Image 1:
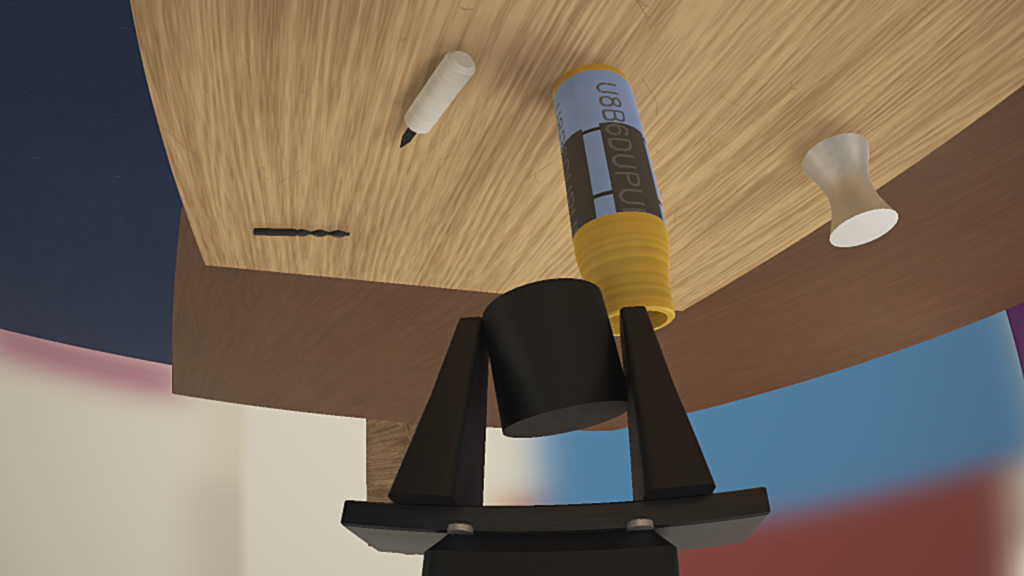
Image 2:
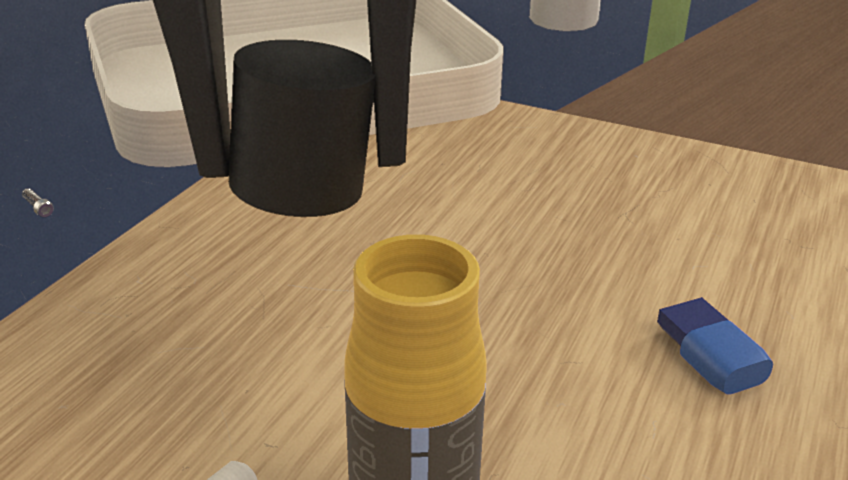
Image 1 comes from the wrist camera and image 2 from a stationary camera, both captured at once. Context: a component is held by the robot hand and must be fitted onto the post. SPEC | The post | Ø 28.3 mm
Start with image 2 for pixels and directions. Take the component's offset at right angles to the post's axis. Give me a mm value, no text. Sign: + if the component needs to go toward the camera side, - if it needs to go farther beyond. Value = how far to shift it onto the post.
32.5
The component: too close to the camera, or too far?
Too far
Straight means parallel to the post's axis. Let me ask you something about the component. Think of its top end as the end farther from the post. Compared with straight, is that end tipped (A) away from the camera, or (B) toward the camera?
A
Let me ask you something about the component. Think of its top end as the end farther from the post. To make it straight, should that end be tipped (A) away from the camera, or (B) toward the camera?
B
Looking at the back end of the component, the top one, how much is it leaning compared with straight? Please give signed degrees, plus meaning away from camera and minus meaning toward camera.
+3°
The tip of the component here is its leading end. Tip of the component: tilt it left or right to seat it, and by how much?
Right by 7°
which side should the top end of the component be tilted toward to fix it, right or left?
left
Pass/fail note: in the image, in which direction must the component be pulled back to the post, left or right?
Right
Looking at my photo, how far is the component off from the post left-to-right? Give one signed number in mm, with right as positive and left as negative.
-27.6 mm
